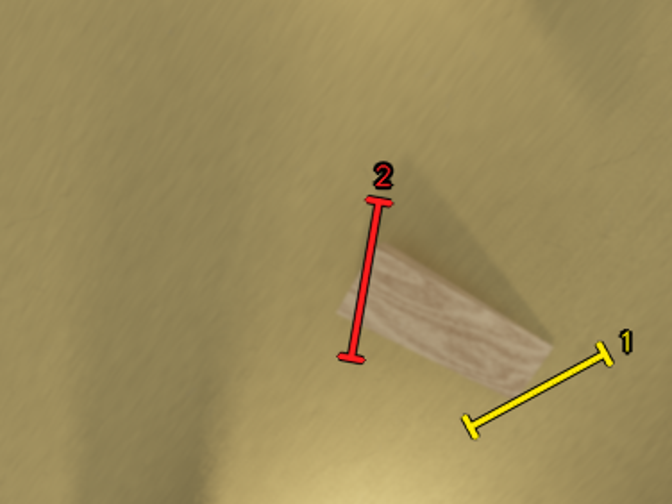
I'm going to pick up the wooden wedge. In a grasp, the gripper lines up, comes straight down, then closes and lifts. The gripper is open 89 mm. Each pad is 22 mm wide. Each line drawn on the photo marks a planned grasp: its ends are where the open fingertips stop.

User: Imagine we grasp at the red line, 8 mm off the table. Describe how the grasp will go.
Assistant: It's held firmly, and lifts cleanly.
